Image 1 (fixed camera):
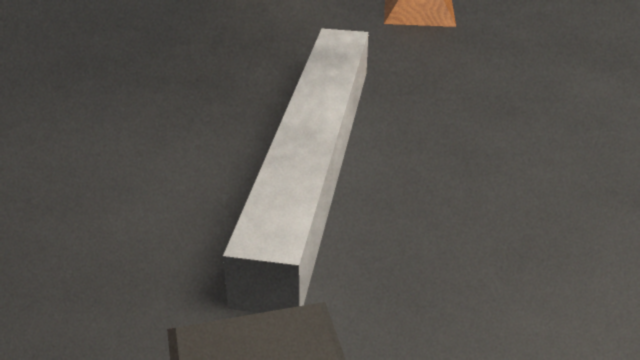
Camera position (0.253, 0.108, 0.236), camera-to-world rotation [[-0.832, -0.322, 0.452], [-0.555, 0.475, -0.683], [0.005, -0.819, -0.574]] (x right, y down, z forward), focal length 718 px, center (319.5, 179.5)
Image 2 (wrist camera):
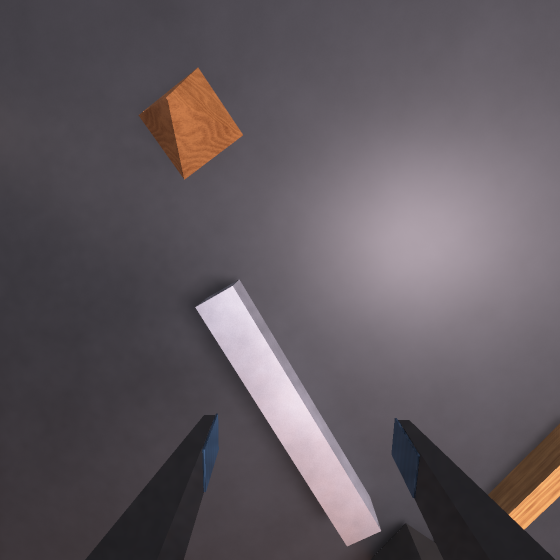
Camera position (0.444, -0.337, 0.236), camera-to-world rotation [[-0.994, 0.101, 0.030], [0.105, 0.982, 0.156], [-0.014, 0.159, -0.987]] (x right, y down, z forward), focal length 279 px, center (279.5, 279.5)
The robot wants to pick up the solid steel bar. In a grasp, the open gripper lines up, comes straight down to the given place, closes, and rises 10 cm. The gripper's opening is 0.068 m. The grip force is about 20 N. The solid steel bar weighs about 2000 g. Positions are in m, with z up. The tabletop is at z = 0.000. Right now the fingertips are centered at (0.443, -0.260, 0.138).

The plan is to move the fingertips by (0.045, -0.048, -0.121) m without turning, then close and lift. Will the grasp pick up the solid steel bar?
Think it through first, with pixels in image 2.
Open fingertips: (189, 276) and (274, 278)
Their height above the table: 0.017 m
Way in: clear.
The fingers overlap it by 0.015 m from their tips.
They meet a corner or a slope.
That's too steep for friction to hold.
Answer: No.
